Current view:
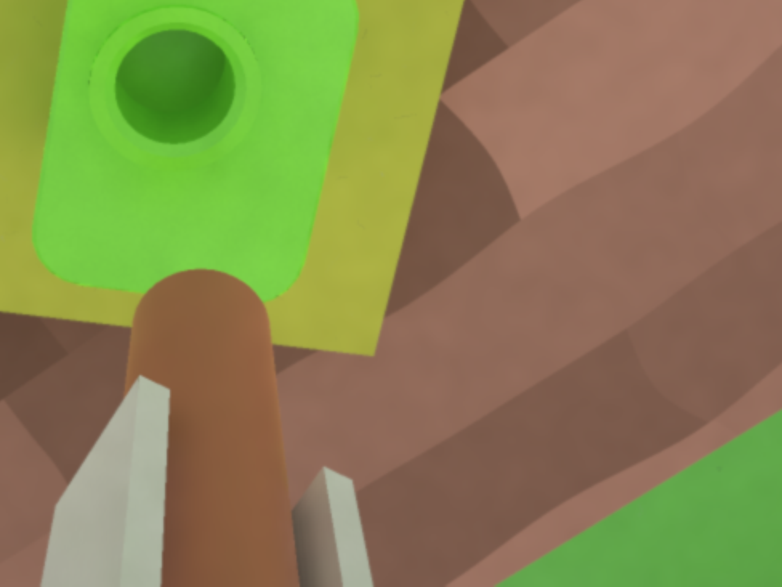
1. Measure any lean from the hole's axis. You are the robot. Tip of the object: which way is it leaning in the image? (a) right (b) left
a
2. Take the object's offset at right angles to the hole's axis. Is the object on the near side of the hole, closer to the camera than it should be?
No
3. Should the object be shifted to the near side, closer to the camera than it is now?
Yes
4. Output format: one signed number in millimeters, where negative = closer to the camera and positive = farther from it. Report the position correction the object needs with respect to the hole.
-24.7
